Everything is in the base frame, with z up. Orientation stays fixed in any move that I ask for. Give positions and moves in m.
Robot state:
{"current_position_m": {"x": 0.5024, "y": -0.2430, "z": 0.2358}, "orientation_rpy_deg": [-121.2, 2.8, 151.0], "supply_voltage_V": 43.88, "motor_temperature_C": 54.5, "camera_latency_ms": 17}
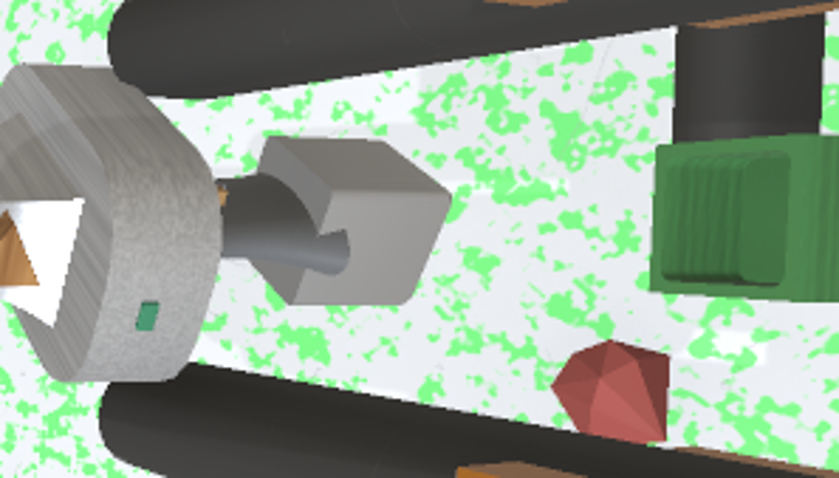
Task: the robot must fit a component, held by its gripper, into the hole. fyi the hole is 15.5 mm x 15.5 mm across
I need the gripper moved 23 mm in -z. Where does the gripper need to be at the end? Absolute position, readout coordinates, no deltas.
{"x": 0.5024, "y": -0.2430, "z": 0.2128}
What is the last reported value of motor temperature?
54.5 C
